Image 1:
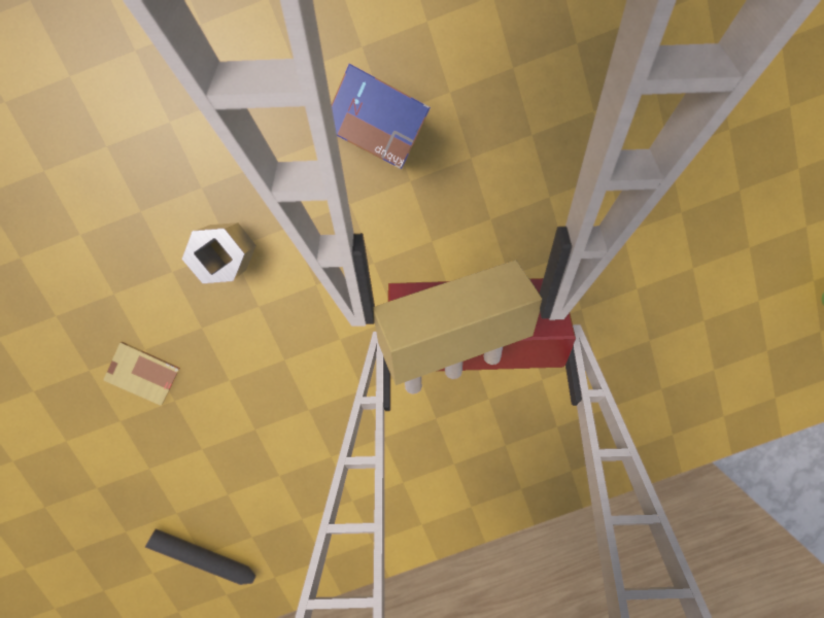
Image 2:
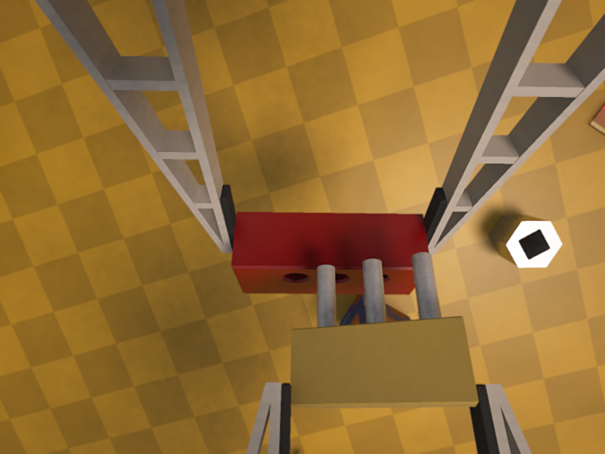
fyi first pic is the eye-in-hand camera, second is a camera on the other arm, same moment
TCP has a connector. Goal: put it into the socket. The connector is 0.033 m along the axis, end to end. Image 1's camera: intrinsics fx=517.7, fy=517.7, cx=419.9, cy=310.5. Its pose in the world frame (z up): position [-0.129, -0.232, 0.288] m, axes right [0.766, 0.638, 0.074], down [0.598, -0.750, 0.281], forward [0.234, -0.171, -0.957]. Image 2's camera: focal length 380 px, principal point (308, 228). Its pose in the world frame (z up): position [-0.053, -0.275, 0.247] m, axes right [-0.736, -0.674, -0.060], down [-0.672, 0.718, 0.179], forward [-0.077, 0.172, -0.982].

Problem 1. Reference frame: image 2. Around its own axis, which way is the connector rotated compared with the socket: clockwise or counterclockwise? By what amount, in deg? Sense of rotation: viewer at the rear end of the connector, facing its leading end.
counterclockwise, 20°
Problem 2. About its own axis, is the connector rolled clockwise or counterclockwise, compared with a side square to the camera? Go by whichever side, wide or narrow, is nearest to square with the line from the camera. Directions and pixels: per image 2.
counterclockwise
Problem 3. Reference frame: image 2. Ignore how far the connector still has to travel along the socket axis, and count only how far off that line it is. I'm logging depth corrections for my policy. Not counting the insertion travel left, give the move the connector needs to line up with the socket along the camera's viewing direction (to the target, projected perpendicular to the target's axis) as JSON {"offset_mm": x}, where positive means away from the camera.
{"offset_mm": 18}
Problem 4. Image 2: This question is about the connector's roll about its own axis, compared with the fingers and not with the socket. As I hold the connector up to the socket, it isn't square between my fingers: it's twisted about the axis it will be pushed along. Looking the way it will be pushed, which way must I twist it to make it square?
Clockwise
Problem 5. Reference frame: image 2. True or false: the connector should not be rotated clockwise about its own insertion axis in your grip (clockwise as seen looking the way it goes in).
False
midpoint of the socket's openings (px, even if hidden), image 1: (473, 318)
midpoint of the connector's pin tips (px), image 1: (453, 371)
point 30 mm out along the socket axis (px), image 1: (479, 253)
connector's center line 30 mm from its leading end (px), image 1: (457, 309)
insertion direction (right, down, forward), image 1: [0.02, 0.58, 0.81]
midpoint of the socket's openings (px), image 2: (336, 278)
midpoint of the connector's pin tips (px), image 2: (371, 262)
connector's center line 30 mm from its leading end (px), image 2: (382, 393)
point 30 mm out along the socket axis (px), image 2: (339, 386)
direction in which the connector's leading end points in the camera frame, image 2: [0.00, -0.89, 0.47]
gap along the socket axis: 3 mm
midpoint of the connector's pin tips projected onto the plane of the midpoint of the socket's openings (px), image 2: (370, 251)
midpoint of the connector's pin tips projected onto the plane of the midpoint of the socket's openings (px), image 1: (453, 376)
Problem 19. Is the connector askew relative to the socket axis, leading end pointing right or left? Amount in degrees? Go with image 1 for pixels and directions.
0°
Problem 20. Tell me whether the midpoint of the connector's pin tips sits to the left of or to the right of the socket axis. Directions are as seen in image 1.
left
